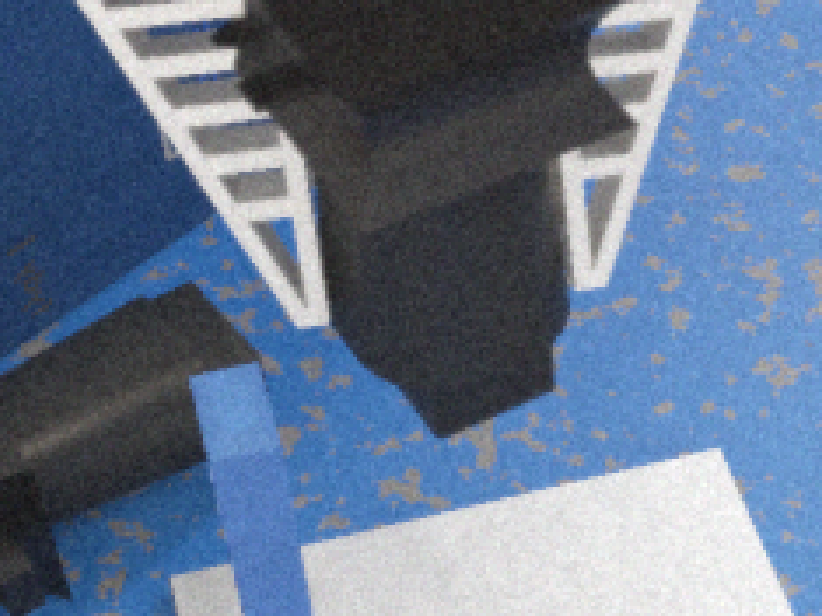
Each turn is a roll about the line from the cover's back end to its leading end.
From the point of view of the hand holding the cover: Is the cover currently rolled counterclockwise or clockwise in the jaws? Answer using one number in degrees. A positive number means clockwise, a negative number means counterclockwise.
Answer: -21
